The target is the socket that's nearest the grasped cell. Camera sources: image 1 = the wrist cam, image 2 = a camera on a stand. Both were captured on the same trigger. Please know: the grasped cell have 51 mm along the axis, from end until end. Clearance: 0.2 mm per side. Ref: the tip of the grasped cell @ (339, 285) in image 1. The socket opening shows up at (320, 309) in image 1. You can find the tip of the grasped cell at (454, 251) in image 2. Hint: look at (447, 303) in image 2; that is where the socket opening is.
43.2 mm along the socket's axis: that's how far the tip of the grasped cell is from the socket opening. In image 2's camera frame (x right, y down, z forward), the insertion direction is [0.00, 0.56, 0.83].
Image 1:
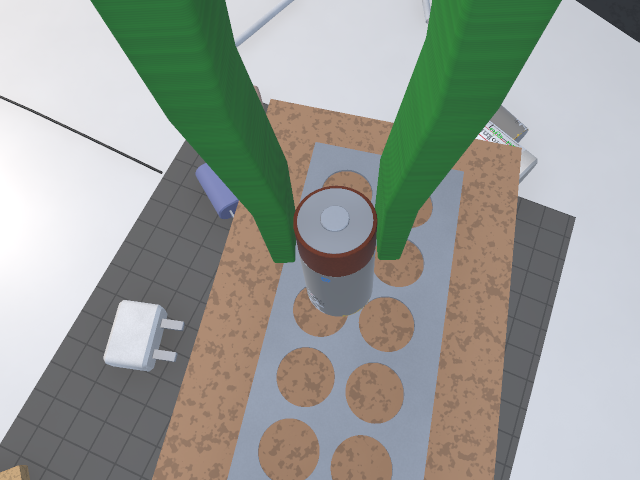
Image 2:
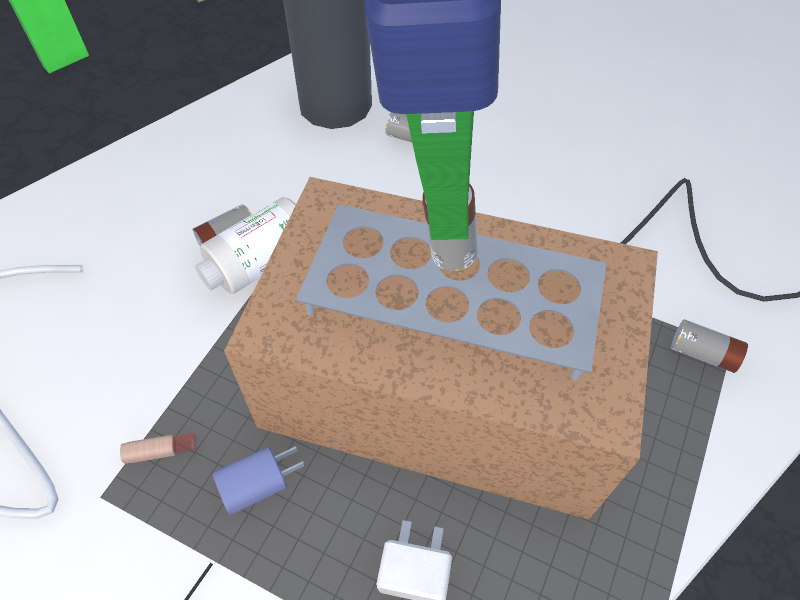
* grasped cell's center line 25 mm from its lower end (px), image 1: (337, 256)
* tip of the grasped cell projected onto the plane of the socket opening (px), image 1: (334, 311)
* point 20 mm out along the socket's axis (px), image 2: (449, 285)

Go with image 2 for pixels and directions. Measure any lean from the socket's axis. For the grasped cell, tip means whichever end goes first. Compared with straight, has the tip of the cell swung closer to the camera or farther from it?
farther

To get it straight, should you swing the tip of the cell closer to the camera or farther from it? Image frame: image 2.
closer
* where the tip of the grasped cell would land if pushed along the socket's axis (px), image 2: (449, 295)
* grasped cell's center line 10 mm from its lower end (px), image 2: (453, 241)
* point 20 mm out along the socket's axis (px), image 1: (321, 298)

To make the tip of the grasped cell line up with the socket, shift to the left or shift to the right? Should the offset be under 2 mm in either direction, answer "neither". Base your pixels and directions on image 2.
neither

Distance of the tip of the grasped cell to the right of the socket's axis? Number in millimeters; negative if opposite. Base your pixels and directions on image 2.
0.6

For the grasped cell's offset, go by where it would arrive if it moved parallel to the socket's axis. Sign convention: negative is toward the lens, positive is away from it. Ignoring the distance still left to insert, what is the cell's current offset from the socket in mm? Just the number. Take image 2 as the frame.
6.7

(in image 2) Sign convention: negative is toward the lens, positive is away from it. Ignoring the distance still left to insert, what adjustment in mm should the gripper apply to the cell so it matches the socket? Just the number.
-6.7

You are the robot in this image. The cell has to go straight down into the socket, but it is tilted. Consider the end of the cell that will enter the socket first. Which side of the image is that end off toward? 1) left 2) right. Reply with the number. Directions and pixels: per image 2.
2

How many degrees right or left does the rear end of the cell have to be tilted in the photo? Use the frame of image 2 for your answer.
7° right.

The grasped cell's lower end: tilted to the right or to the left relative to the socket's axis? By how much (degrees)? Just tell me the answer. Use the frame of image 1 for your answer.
5° right

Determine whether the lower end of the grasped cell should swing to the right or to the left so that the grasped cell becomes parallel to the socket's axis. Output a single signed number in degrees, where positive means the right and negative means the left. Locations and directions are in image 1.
-5
